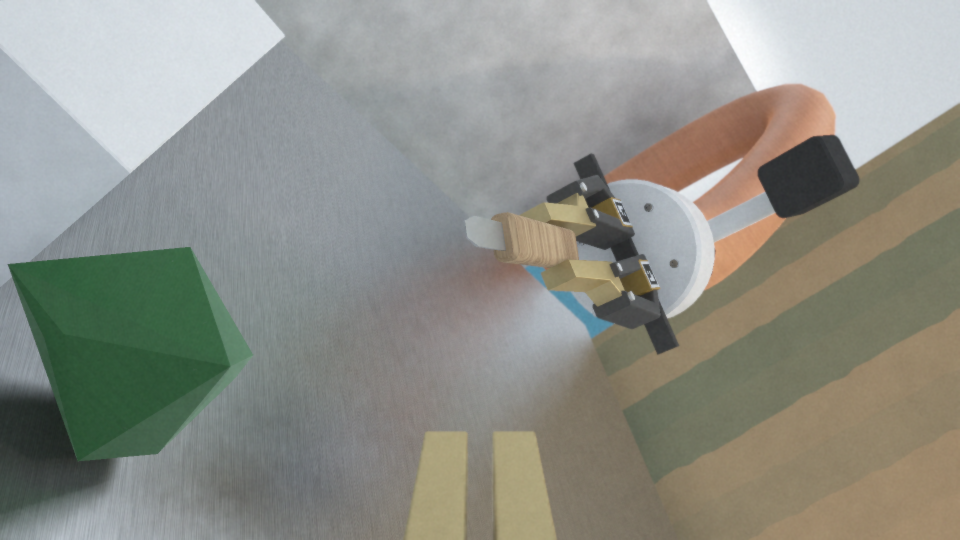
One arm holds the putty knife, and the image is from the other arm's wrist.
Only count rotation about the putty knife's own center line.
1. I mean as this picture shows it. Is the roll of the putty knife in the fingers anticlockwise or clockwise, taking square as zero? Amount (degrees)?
Clockwise, 15°
